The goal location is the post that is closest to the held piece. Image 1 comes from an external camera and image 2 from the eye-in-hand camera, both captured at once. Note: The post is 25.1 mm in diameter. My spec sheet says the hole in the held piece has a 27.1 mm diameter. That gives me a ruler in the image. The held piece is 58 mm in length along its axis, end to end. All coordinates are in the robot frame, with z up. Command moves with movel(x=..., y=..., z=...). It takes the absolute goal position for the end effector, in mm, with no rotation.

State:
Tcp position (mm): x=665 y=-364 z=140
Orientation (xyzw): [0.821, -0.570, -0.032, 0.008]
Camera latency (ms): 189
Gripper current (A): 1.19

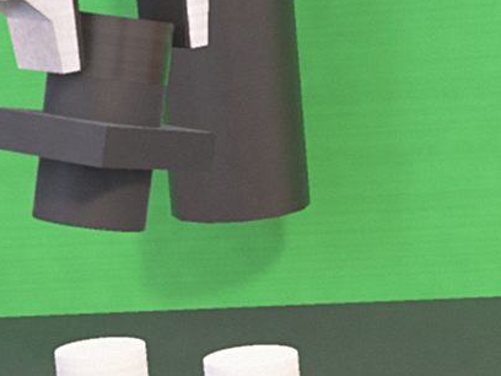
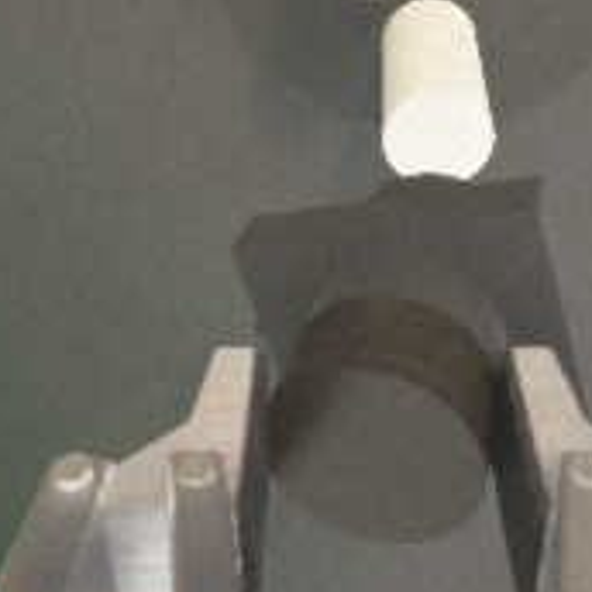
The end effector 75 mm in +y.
movel(x=665, y=-289, z=140)
